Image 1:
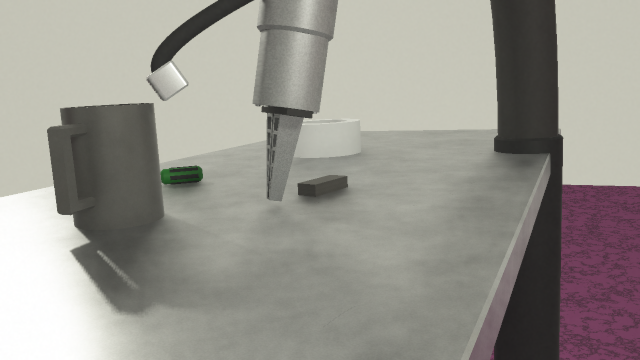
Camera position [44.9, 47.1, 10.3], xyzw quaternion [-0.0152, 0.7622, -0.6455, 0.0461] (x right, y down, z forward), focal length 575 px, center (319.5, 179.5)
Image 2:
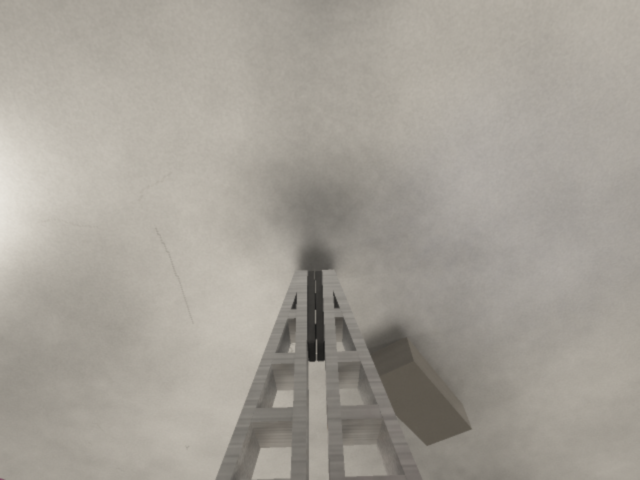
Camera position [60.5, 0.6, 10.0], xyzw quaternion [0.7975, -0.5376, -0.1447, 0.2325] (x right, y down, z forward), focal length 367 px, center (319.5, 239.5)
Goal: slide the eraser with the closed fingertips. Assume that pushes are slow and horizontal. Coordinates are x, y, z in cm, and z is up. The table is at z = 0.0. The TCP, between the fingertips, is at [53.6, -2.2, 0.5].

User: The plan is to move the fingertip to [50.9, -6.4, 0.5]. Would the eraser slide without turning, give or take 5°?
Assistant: Yes
